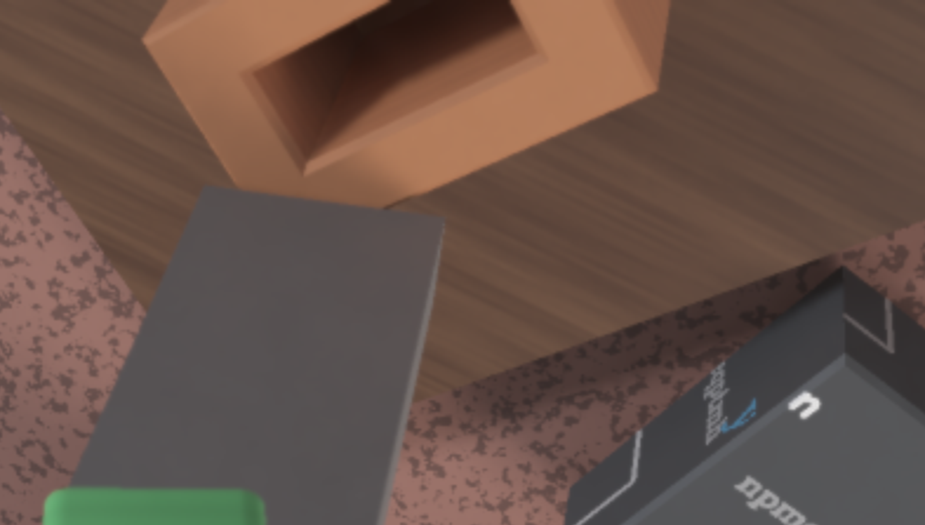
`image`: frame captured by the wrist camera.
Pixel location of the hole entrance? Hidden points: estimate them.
(388, 67)

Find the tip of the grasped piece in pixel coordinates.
(319, 244)

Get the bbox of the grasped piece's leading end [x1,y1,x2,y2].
[201, 185, 445, 303]

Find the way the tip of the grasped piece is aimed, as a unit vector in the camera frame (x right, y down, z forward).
[0.24, -0.65, 0.72]

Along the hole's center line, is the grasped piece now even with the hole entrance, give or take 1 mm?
Yes

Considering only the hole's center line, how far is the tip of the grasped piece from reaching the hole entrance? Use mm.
1 mm

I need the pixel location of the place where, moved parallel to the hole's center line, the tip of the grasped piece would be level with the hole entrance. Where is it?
(321, 240)

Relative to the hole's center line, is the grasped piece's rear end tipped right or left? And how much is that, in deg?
Right, 2.1°

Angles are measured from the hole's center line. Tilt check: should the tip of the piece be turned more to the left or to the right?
right

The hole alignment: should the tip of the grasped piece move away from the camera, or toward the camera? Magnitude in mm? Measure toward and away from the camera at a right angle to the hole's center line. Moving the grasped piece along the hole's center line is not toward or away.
Toward, 13 mm

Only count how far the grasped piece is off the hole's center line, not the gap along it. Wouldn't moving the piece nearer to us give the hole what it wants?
Yes

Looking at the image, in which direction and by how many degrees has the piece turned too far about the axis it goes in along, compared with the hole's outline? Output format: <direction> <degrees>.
clockwise 35.3

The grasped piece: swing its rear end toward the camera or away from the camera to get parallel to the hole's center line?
Away

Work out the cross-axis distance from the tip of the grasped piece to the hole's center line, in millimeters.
13 mm
